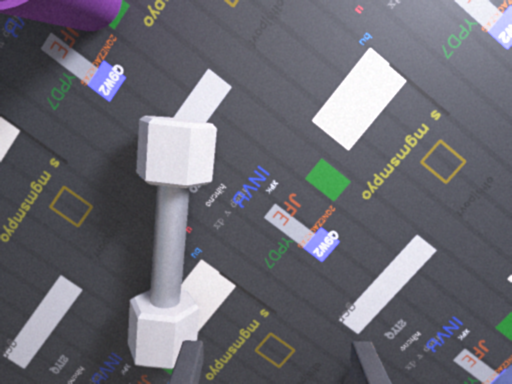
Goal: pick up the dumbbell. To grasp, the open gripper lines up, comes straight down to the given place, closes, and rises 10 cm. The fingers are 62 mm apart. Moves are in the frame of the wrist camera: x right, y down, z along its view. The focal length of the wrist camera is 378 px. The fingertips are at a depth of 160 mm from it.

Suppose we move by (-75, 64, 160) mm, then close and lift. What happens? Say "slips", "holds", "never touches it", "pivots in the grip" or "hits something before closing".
hits something before closing

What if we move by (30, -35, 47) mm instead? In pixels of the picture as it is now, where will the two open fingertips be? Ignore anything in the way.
(270, 250) and (383, 250)

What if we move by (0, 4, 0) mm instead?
(203, 358) and (350, 360)

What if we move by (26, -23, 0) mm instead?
(264, 296) and (412, 297)
